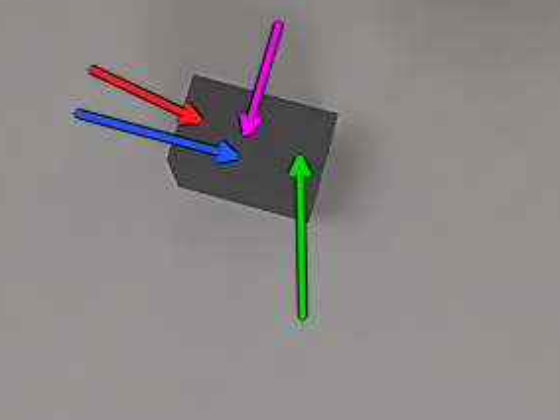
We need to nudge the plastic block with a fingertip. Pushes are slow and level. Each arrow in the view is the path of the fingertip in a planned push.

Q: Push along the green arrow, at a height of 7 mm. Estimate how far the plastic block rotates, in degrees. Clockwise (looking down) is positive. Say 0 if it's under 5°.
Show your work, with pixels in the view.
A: The push goes from (302, 316) to (299, 158).
In the view, it goes mostly up.
The center of mass is at (253, 152). Projected to the push's height, it's at (254, 160).
The push's line passes right of the center of mass.
Pushing up, right of the center of mass, turns it counterclockwise.
Answer: -61
